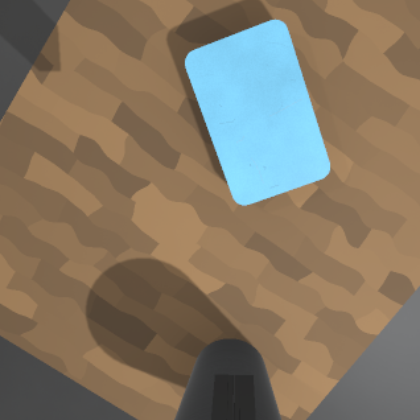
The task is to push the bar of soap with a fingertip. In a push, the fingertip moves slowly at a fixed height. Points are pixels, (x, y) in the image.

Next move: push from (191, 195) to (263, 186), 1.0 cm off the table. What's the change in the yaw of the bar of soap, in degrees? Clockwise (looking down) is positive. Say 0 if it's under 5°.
-23
